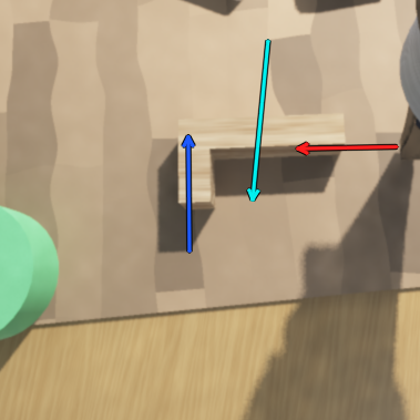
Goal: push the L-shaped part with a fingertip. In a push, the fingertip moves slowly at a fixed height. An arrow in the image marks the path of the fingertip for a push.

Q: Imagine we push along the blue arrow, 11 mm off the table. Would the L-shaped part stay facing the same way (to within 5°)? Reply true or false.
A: false
